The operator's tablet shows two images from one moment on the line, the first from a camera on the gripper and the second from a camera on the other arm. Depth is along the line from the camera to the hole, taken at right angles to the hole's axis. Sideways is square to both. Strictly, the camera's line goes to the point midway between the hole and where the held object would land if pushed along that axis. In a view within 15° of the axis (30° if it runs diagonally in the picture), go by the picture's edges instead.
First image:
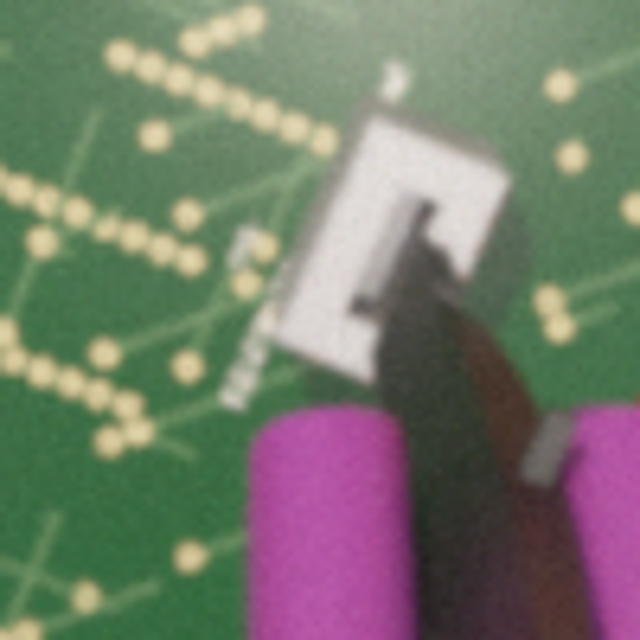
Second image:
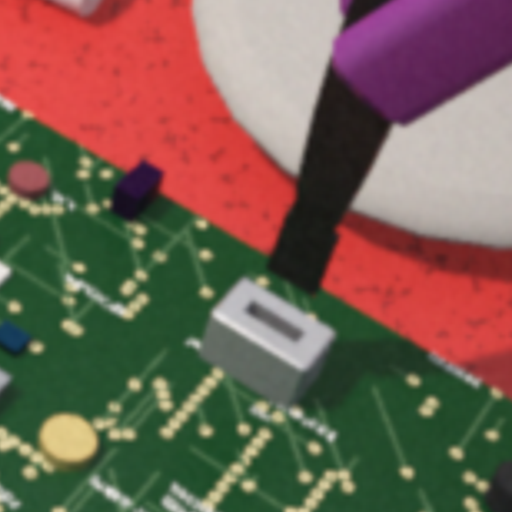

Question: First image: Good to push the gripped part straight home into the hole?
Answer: Yes. It's lined up and straight, so guide it straight in.
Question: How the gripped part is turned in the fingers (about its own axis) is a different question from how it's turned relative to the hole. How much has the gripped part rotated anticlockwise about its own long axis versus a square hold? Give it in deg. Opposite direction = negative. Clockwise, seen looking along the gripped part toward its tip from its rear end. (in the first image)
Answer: -23
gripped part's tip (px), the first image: [407, 298]
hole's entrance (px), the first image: [392, 259]
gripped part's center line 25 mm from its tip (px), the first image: [440, 411]
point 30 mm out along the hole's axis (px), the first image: [429, 386]
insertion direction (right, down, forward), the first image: [0.00, -0.23, 0.97]
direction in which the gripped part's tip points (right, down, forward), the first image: [0.00, -0.23, 0.97]
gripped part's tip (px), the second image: [292, 280]
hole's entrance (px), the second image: [274, 321]
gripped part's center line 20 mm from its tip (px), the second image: [329, 181]
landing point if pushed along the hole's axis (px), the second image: [277, 320]
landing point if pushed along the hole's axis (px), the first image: [398, 265]
